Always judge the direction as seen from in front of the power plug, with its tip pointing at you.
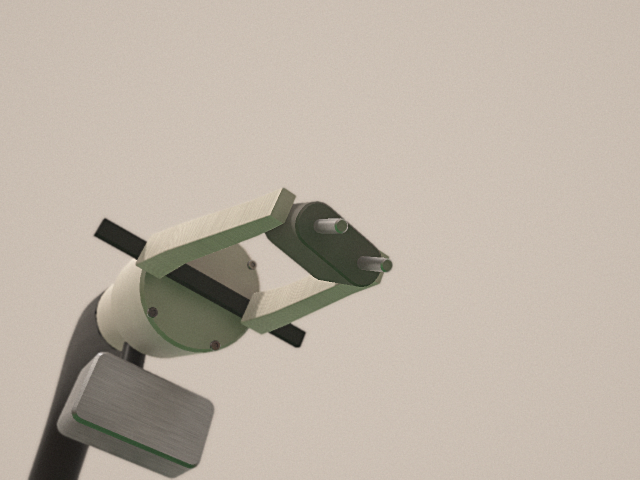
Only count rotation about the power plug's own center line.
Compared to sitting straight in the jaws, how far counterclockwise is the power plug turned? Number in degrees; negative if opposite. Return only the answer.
-7
